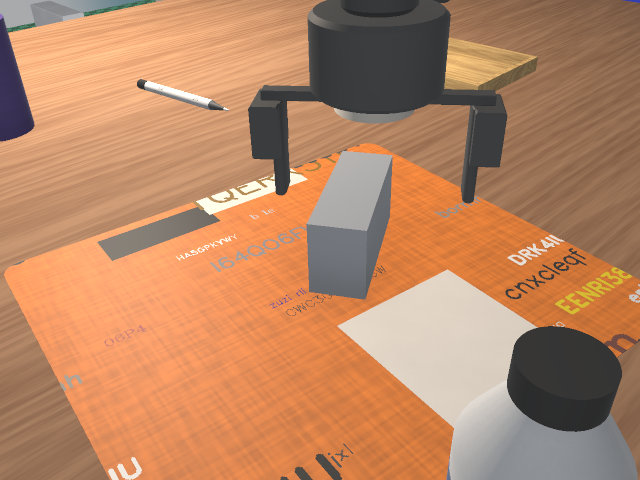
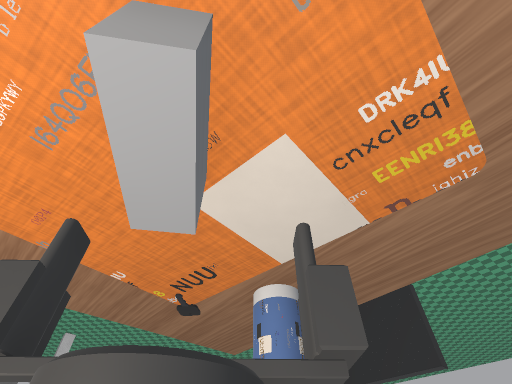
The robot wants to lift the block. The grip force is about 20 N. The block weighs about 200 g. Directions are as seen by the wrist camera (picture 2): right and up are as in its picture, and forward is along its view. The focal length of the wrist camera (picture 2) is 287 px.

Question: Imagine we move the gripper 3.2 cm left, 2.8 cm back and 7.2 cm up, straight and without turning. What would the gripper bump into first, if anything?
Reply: Nothing
